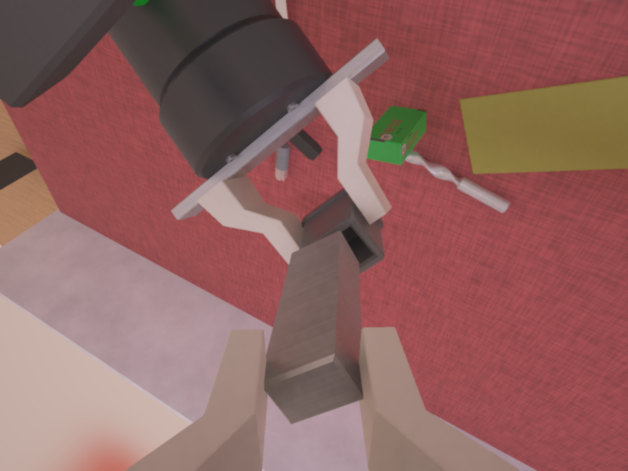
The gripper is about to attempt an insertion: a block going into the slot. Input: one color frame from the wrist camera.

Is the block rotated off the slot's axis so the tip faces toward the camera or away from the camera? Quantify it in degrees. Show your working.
Tip at (325, 256)
50 mm back along its center line: (316, 344)
If it were straight, that would be at (316, 344)
The difference has a component of 0.0 px away from the camera
At about 2.91 px/mm, that's 0.0 / 2.91 = 0.0 mm
Its rear end leans asin(0.0 / 50) = 0° that way
Answer: 0°

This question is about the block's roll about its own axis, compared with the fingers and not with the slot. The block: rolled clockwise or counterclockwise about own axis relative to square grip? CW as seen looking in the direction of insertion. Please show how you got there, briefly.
Across its tip, its midline runs from (304, 266) to (347, 246)
Square in the fingers, that would run from (301, 255) to (350, 257)
So it's rolled about 29° counterclockwise
Answer: counterclockwise

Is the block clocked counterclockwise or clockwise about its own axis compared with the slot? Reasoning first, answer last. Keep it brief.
Across its tip, its midline runs from (304, 266) to (347, 246)
Matched to the slot, that would run from (306, 269) to (345, 243)
So it's rolled about 10° clockwise
Answer: clockwise

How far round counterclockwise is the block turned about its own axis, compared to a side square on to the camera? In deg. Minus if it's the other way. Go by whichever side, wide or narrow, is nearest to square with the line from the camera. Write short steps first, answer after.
Across its tip, its midline runs from (304, 266) to (347, 246)
Square to the camera, that would run from (301, 254) to (350, 259)
So it's rolled about 34° counterclockwise
Answer: 34

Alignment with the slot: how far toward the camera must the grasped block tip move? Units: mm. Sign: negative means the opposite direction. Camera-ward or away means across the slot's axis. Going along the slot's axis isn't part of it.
-3.9

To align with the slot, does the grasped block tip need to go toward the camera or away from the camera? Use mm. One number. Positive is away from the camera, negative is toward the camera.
3.9

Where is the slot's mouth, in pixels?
(341, 256)

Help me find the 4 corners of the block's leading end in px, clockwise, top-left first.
(295, 252), (339, 232), (355, 260), (312, 279)

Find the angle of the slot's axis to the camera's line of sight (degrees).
28°

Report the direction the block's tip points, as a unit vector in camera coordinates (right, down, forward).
[0.07, -0.43, 0.90]

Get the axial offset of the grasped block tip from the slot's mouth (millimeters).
8.6 mm

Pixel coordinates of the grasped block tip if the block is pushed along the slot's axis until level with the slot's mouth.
(326, 246)

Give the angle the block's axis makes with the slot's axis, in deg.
0°
